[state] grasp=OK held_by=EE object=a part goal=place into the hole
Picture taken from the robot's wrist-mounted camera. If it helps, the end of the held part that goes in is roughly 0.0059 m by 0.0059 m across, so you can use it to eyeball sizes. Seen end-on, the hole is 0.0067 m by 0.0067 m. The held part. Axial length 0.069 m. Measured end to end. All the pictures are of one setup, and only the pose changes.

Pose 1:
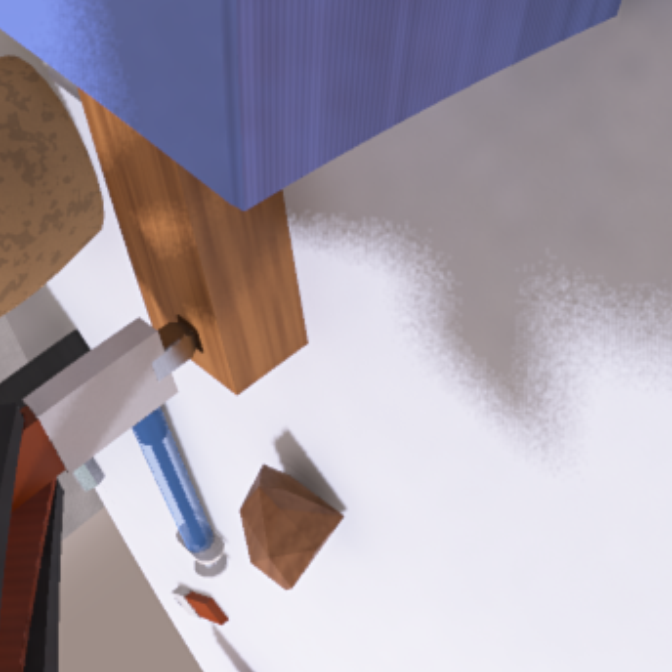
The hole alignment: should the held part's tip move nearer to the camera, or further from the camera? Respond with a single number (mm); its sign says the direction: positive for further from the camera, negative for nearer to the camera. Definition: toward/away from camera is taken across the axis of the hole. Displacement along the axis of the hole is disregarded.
0.0
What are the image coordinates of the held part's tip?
x=189, y=334
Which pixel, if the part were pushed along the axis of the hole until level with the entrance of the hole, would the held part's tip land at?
x=189, y=333

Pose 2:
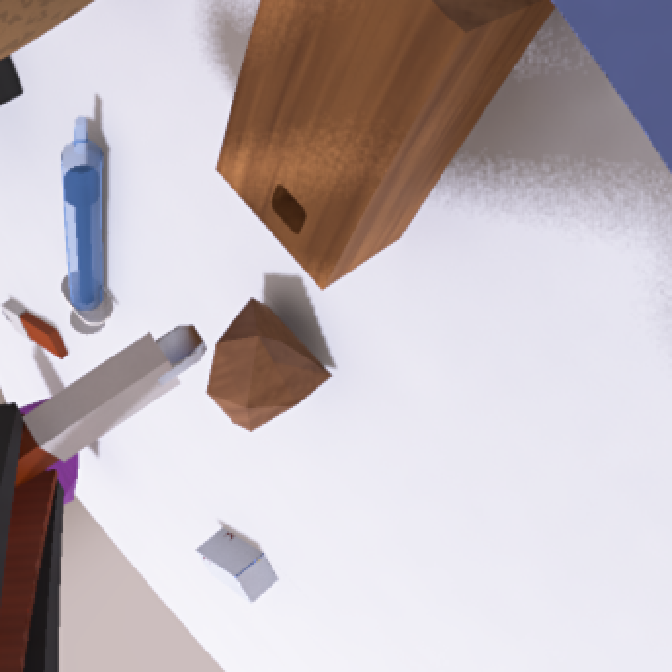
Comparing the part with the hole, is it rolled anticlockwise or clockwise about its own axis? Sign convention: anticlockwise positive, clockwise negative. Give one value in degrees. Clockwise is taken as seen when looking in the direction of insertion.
1
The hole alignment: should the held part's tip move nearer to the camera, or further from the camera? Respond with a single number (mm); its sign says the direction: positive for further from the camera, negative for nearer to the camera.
-25.3
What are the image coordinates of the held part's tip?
x=200, y=336
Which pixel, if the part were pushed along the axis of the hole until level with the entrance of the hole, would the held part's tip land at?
x=259, y=295

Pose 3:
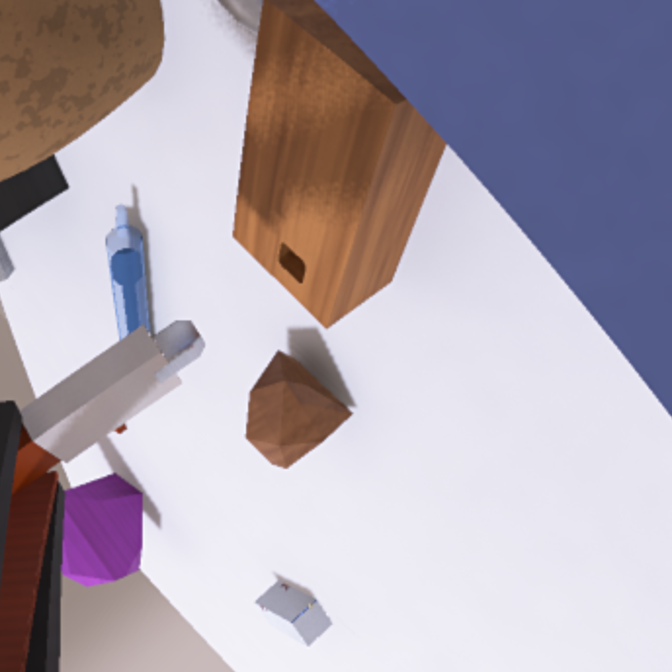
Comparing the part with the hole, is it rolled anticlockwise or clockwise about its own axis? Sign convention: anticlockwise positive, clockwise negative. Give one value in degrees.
1
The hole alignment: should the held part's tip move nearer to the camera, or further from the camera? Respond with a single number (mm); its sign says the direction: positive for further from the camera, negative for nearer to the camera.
2.0
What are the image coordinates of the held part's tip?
x=198, y=332
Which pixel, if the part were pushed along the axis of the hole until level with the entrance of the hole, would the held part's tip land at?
x=298, y=262
